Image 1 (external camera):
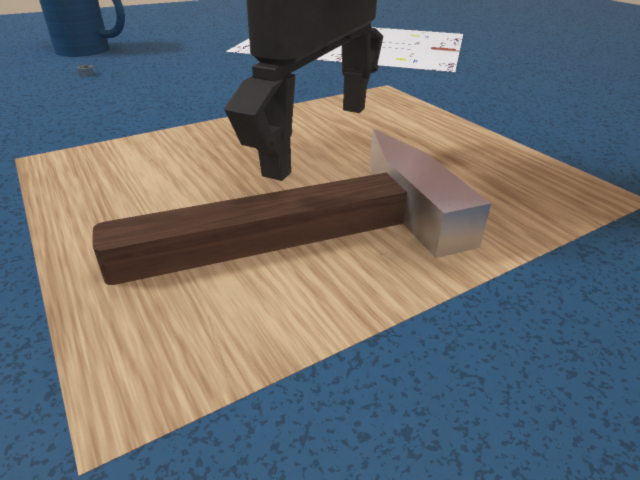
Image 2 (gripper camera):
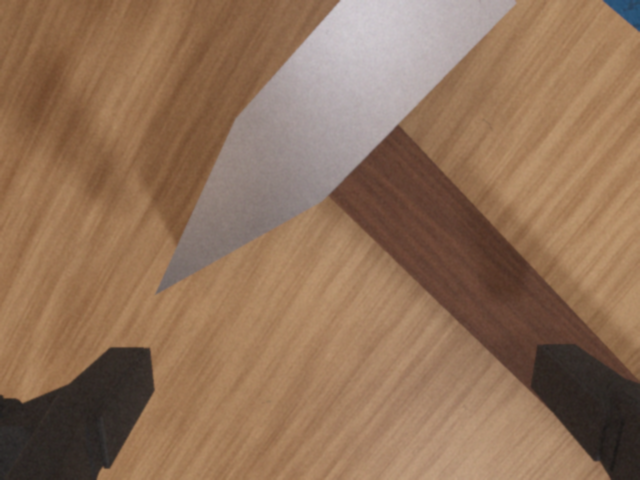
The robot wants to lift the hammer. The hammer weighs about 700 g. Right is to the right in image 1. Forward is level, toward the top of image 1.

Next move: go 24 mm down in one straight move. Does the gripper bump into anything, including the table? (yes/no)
yes
